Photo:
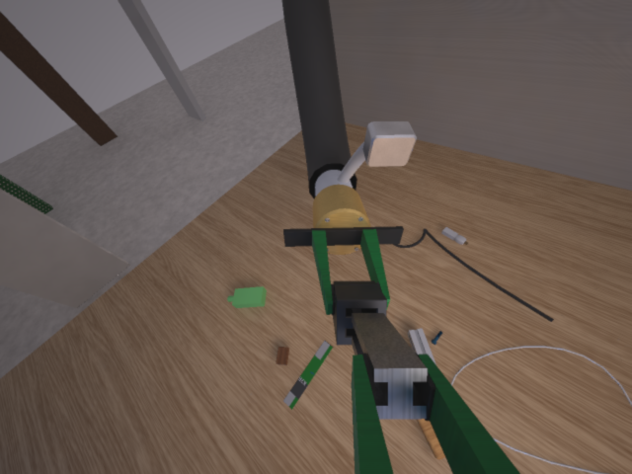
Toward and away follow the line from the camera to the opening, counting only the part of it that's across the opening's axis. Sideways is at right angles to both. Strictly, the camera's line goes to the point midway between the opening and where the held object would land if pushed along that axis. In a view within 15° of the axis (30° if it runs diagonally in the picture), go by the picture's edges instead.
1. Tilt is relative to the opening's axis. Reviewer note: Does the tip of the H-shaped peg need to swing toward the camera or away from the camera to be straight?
The tip needs to swing 7° toward the camera.
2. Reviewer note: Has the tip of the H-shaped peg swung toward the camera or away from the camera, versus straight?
The tip has swung 7° away from the camera.
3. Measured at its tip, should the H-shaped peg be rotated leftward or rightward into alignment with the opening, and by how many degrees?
Rightward, 3°
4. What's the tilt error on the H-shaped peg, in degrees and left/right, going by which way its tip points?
3° left
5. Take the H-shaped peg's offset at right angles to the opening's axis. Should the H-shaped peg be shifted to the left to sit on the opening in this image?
Yes
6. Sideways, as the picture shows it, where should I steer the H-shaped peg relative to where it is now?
Further left
